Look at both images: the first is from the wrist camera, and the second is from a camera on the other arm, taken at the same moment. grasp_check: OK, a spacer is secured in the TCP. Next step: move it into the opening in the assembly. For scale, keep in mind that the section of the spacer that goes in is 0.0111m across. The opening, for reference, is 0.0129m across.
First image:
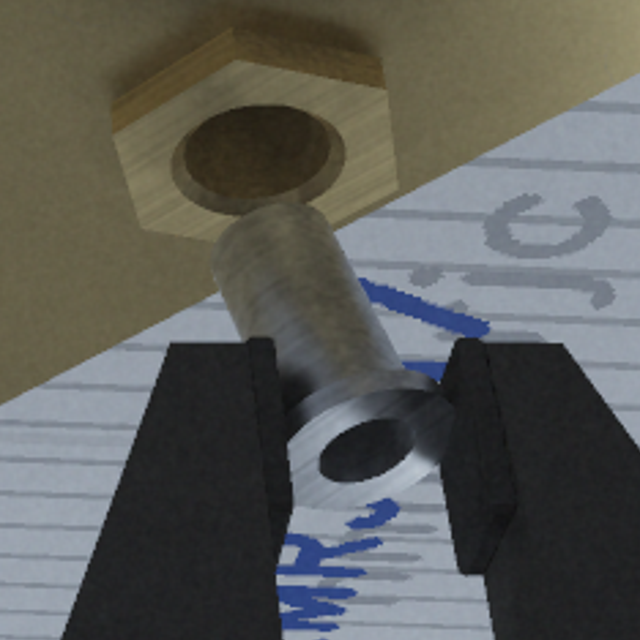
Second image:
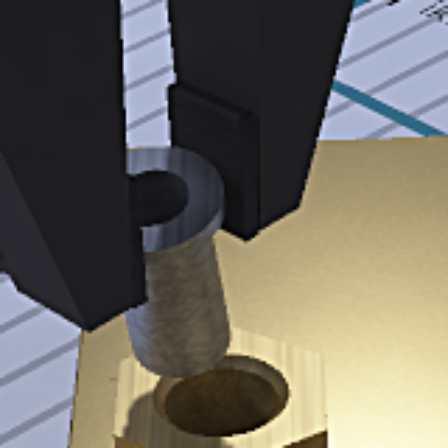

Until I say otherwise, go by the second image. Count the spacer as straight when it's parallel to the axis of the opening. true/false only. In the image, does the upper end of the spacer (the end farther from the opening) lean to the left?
true

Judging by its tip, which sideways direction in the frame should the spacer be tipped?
Left

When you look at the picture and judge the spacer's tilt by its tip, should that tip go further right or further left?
The tip should go further left.

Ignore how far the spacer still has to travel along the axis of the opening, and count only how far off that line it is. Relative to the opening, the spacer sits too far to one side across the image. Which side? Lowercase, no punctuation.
left

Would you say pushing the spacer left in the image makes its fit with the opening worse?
Yes

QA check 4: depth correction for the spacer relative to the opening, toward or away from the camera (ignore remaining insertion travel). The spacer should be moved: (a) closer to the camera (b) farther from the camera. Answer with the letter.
a

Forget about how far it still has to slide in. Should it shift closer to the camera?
Yes

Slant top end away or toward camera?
away
